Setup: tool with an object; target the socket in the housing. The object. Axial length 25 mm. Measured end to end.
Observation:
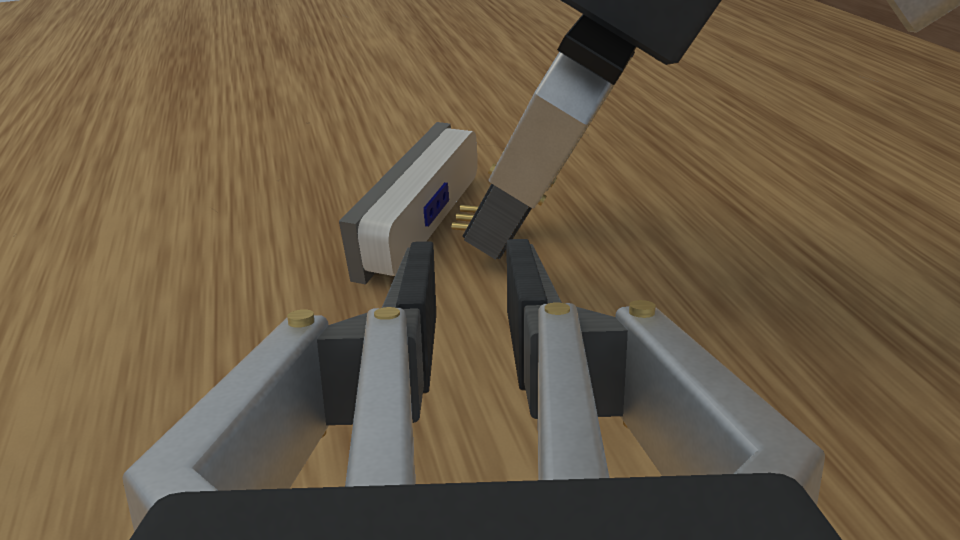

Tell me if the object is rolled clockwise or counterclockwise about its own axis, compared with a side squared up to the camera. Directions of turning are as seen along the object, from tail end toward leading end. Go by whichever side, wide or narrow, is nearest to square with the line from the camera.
counterclockwise

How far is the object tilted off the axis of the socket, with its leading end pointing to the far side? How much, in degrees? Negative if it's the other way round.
-7.4

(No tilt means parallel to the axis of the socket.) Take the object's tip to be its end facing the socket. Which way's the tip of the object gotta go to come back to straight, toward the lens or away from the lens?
Away

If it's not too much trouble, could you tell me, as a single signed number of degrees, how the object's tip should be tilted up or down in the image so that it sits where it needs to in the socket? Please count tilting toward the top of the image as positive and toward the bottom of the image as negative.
+3.6°

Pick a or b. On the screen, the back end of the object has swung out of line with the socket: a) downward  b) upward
b

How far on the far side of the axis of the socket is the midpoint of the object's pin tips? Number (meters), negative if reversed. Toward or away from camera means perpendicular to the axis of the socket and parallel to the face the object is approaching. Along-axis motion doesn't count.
-0.0048

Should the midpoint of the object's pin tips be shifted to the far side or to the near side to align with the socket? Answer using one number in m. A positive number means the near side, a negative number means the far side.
-0.0048

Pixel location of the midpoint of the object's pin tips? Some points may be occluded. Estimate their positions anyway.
[456, 216]

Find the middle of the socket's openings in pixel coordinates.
[438, 204]

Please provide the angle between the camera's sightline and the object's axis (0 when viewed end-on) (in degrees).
77.1°

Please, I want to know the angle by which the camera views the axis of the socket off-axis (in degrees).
68.0°

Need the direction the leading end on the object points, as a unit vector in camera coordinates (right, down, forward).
[-0.98, -0.10, 0.18]

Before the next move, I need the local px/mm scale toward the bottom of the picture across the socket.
2.1

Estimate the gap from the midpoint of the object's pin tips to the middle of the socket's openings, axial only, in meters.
0.0120 m

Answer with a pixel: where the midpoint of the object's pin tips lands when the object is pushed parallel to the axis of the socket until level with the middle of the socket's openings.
[433, 213]
